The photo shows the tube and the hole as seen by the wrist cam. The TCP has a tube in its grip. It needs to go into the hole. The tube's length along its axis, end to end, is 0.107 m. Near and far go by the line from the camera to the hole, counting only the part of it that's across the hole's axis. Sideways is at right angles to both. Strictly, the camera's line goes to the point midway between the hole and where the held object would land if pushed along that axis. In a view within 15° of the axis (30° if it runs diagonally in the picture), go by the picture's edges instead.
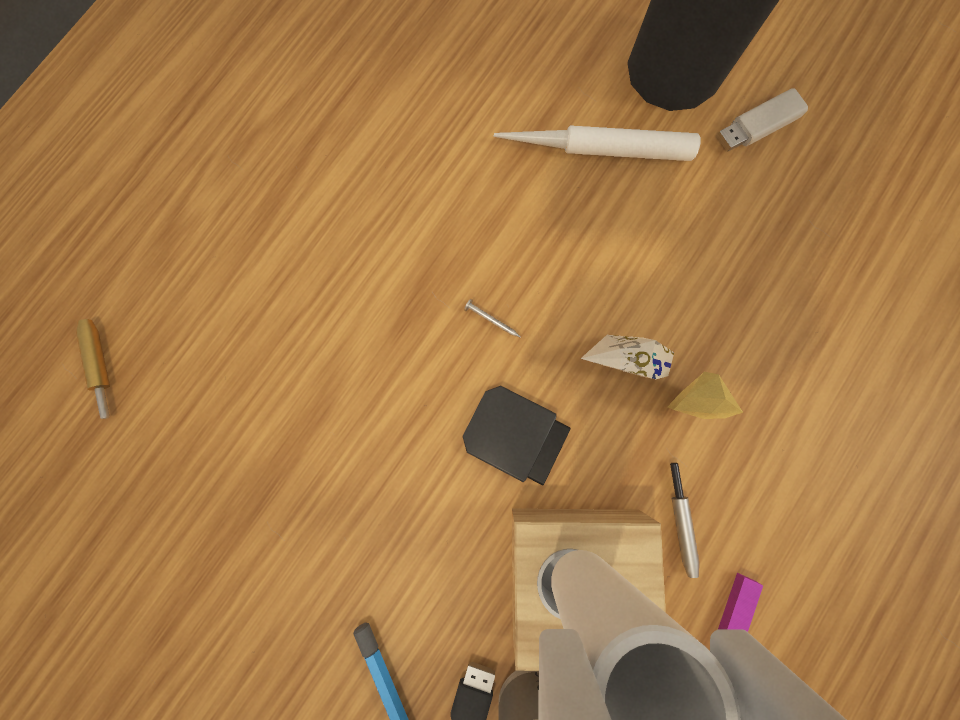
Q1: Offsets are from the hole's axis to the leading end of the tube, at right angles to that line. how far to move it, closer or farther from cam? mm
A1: farther, 4.1 mm
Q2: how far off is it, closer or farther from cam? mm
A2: closer, 4.1 mm
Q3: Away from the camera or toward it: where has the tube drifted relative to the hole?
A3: Toward it
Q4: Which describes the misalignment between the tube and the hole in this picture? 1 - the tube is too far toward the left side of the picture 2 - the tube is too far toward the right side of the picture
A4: 2
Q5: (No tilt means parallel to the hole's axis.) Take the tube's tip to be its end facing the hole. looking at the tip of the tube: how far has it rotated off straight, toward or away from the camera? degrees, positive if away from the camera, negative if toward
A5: +9.9°
